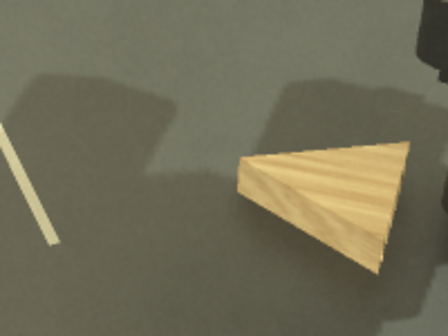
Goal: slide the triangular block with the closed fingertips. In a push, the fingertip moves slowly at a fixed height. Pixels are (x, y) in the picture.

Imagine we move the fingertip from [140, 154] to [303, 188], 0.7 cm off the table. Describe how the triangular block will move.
It slides along with almost no turn.
